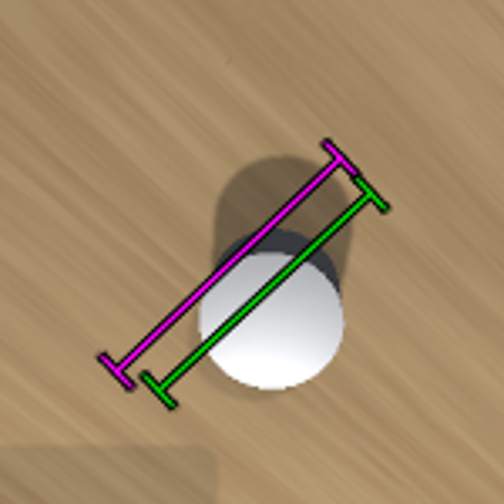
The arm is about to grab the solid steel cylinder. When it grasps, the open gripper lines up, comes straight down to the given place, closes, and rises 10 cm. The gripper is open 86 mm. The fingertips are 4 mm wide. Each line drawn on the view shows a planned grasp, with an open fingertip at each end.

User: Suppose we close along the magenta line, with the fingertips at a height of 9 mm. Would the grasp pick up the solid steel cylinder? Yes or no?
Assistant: No
